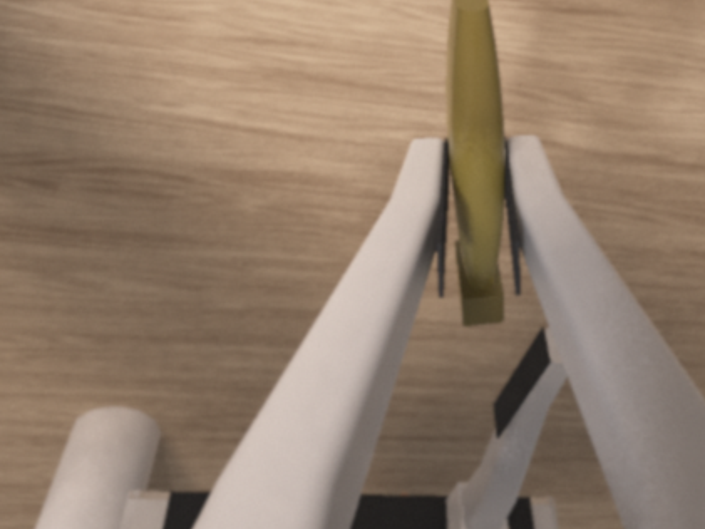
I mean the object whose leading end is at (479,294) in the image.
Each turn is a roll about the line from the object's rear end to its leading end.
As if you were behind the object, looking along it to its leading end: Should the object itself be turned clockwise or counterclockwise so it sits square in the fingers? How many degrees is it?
Clockwise, 6°

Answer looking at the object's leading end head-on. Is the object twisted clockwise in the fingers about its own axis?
Yes

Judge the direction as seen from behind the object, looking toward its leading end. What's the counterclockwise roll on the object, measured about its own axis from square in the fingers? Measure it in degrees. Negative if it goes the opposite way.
+6

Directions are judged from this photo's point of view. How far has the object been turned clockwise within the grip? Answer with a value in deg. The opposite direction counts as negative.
-6
